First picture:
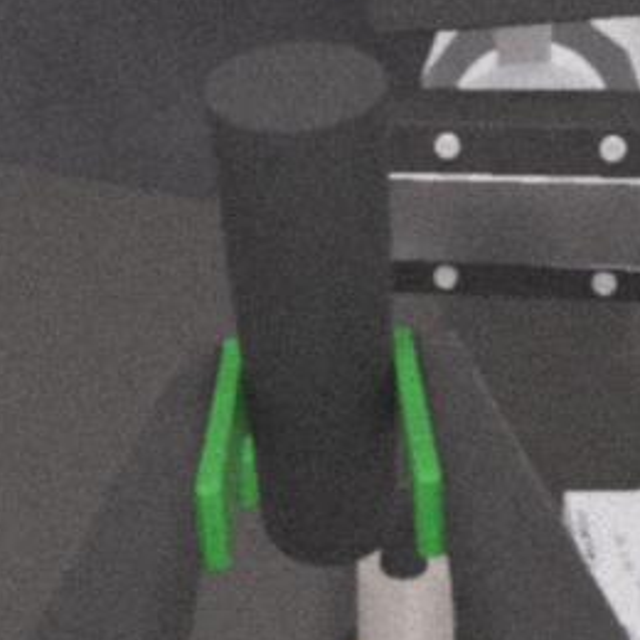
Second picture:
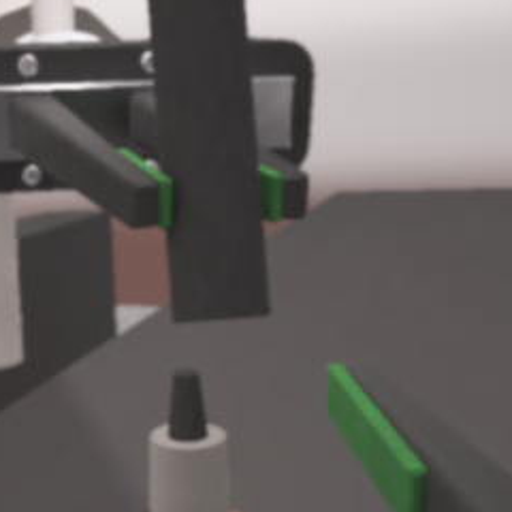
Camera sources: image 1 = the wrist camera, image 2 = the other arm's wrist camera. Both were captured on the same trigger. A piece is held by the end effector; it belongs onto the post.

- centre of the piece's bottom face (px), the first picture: (330, 512)
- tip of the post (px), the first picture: (401, 498)
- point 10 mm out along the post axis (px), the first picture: (399, 428)
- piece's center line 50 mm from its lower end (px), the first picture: (299, 134)
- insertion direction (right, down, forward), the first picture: [0.06, 0.91, 0.41]
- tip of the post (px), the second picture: (186, 372)
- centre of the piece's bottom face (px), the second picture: (221, 319)
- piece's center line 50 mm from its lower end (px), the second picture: (196, 7)
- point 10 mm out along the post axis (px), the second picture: (184, 307)
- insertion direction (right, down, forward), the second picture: [0.06, 0.97, 0.24]
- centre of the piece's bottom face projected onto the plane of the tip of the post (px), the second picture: (221, 351)
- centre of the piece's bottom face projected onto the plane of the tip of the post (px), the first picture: (332, 550)
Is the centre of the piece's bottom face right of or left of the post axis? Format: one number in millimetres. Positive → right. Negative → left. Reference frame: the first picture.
-8.5
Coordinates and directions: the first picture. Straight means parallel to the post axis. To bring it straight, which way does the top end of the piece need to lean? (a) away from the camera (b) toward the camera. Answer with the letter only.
a
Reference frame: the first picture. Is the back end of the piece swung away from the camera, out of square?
No
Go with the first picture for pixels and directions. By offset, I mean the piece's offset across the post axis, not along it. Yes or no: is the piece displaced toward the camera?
Yes
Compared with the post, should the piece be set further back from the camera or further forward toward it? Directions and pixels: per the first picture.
Further back
